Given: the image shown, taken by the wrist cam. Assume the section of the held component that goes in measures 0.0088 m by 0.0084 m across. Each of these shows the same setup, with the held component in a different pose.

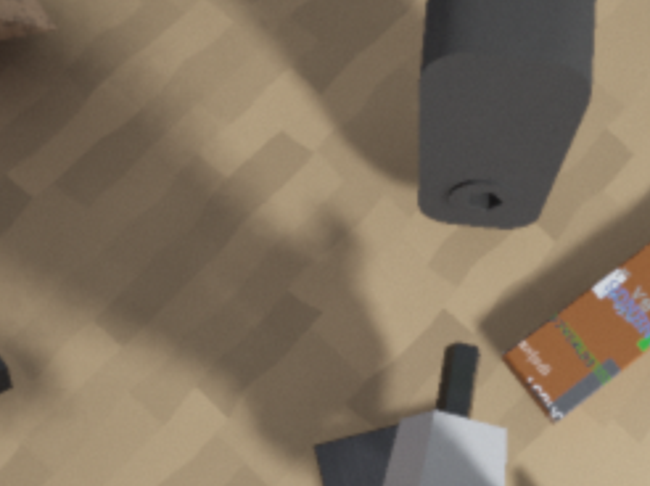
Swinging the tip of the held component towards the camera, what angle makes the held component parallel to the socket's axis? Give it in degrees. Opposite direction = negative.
4

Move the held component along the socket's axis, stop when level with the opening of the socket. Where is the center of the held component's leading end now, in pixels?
(474, 200)

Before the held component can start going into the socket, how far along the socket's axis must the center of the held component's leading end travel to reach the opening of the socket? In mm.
37 mm

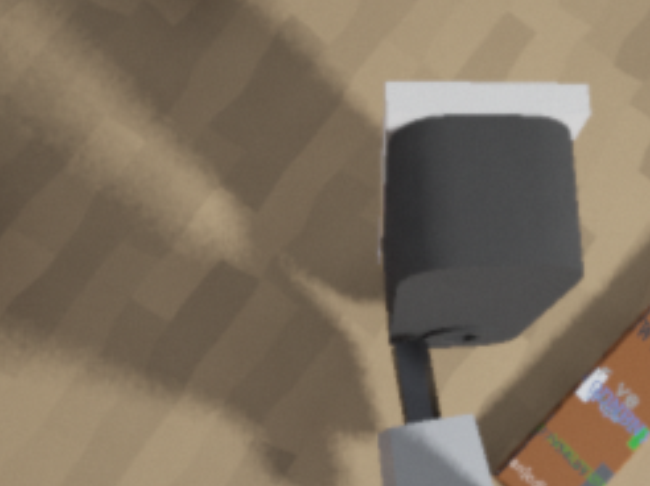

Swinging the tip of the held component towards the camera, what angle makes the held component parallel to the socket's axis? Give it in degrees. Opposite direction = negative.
0

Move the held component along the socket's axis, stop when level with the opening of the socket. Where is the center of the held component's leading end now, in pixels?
(408, 341)

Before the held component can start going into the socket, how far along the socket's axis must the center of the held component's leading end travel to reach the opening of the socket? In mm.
1 mm

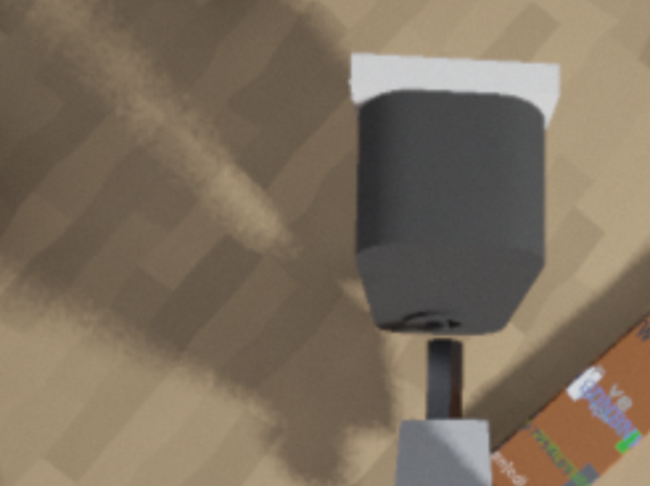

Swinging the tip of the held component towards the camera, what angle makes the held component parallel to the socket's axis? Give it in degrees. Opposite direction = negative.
0

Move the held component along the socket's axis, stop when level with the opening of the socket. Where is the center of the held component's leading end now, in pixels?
(443, 324)

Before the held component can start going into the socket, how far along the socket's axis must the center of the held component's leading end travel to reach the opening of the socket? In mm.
4 mm

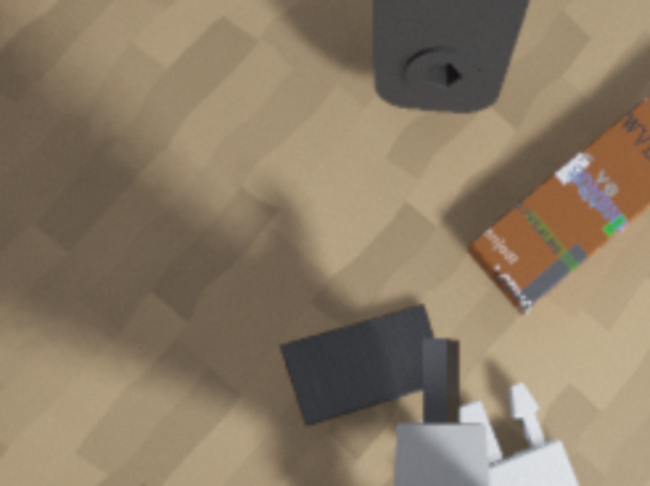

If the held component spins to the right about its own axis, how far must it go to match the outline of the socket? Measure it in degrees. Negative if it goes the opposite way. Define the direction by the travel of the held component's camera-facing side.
3

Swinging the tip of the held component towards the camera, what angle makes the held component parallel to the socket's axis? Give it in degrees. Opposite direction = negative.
-6

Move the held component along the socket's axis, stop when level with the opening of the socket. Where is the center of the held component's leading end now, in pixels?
(443, 63)

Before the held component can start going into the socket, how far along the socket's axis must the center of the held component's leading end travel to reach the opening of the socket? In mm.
64 mm

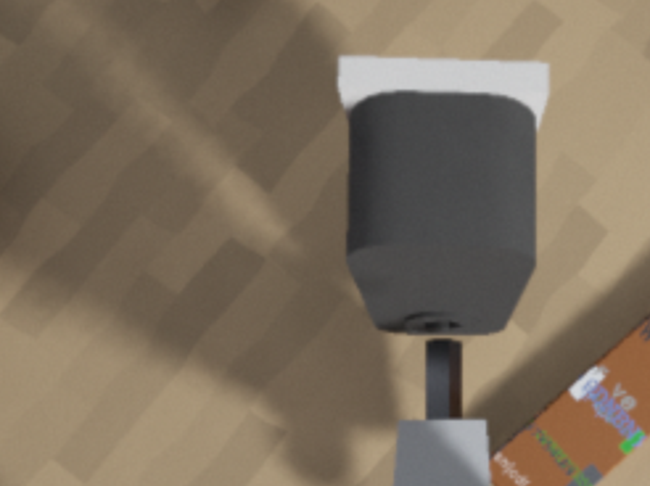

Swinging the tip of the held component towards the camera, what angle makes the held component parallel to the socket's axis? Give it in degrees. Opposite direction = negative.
0

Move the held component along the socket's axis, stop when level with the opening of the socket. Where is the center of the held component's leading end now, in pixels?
(442, 325)

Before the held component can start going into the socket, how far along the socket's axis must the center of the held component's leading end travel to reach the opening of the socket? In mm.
4 mm

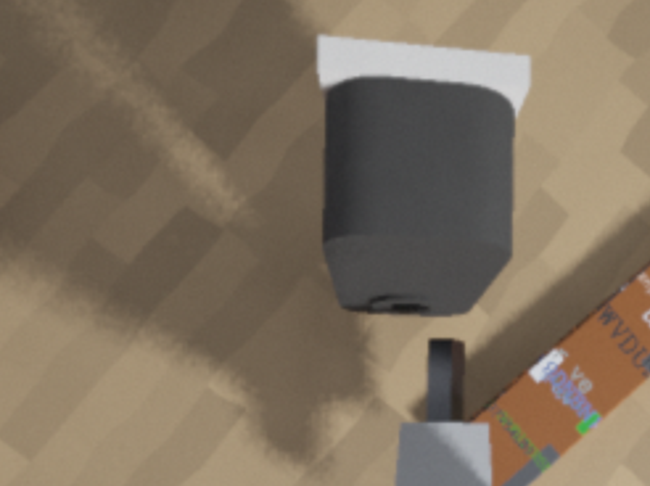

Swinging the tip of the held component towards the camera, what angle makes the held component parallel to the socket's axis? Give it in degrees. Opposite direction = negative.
0

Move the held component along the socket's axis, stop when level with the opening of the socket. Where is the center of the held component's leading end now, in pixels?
(445, 305)

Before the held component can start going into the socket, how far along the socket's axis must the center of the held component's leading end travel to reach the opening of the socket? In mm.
8 mm

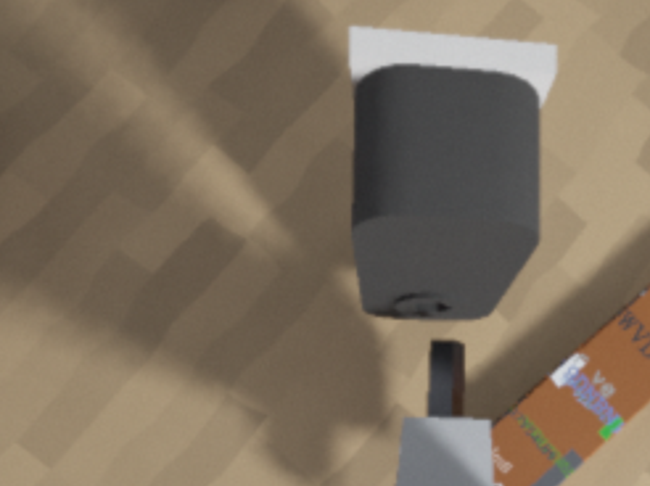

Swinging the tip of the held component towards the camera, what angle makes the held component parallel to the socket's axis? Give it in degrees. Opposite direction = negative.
2

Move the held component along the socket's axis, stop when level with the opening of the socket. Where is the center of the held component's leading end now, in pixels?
(446, 309)

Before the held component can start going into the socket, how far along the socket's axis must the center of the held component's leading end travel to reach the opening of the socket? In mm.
8 mm

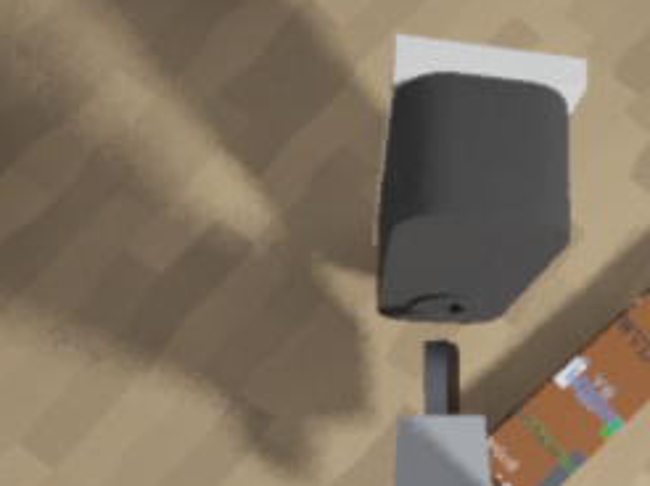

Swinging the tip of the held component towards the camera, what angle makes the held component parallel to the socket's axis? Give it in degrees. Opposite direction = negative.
3

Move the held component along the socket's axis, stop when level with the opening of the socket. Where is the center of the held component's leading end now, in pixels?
(439, 309)

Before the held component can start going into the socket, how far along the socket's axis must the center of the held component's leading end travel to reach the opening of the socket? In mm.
9 mm
